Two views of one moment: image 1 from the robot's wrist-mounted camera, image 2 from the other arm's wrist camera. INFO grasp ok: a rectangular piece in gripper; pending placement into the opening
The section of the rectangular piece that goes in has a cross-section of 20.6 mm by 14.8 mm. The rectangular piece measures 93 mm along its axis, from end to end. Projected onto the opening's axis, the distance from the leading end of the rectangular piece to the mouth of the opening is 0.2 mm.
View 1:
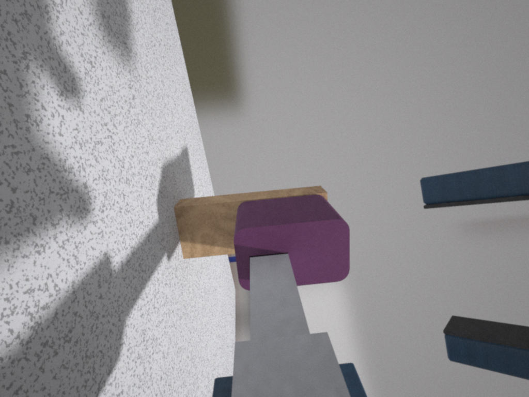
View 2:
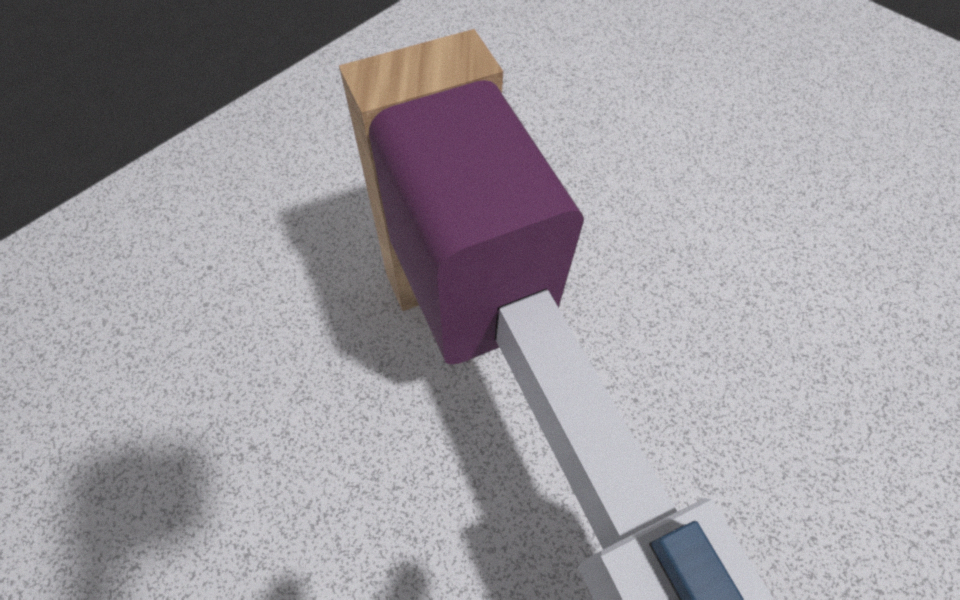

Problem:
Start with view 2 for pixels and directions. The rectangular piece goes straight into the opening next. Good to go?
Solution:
Yes. It's lined up and straight, so push it straight in.

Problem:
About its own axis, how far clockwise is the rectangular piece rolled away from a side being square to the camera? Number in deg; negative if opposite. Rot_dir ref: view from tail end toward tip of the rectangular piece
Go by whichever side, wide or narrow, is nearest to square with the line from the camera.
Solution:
+17
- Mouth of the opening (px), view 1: (269, 266)
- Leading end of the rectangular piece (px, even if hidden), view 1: (270, 267)
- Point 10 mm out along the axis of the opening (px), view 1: (271, 276)
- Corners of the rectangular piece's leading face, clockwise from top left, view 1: (251, 257), (286, 254), (288, 276), (253, 279)
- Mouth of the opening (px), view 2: (519, 315)
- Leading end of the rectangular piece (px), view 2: (520, 315)
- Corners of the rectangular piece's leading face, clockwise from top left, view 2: (500, 307), (544, 290), (537, 322), (497, 338)
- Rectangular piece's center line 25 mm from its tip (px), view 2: (560, 389)
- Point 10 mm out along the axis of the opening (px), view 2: (534, 343)
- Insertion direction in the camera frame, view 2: [-0.41, -0.80, 0.44]
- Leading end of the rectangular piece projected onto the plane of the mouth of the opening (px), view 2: (519, 314)
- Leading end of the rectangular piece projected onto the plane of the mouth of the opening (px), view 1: (270, 267)
